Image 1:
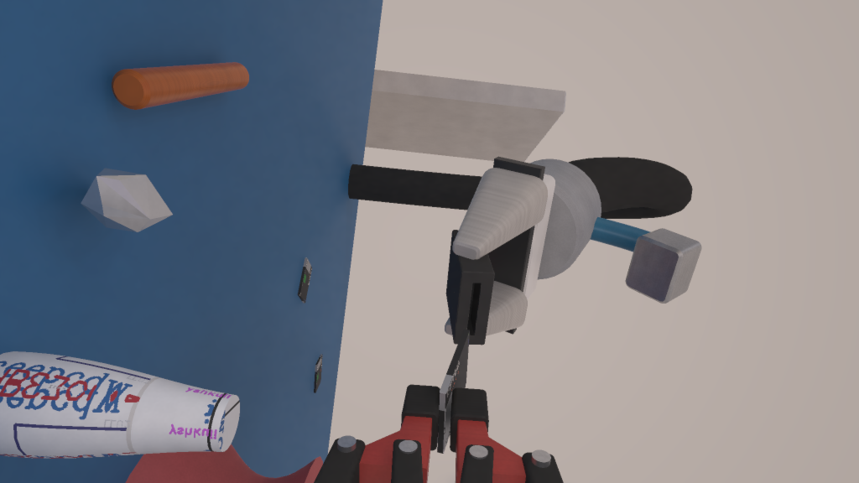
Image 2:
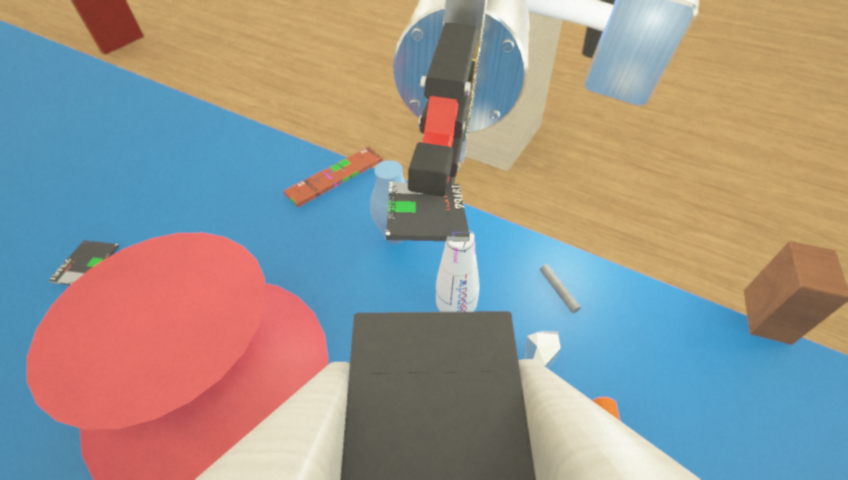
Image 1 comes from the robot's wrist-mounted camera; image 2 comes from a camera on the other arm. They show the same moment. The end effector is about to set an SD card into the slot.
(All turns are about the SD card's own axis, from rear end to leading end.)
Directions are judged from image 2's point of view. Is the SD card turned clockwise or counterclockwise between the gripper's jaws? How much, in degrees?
0°
